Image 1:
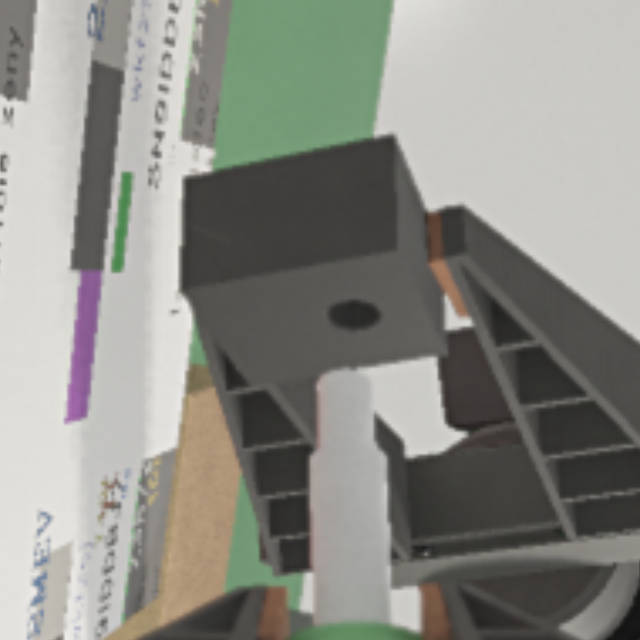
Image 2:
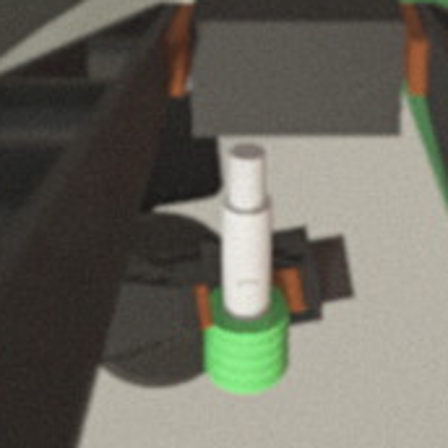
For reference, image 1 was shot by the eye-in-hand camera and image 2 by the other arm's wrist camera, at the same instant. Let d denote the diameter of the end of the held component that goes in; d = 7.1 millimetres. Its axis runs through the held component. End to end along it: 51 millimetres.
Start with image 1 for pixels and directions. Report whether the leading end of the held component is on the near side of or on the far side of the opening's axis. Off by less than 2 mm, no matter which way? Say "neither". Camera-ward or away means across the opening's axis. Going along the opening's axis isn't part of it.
Near side
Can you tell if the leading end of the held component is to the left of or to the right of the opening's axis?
Left
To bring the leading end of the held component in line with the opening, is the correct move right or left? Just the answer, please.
Right
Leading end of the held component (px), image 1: (344, 382)
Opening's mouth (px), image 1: (353, 316)
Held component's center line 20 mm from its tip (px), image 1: (349, 525)
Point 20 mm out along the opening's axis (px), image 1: (354, 439)
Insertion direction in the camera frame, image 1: [-0.02, -0.94, 0.34]
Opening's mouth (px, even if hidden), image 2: (264, 93)
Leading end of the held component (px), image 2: (247, 151)
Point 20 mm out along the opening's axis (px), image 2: (265, 196)
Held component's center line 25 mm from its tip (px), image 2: (247, 262)
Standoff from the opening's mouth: 20.9 mm
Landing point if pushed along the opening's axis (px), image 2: (245, 50)
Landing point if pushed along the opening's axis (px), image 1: (343, 244)
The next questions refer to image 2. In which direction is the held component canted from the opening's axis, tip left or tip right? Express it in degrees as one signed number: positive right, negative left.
+1
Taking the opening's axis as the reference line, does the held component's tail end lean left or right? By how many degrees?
1° left
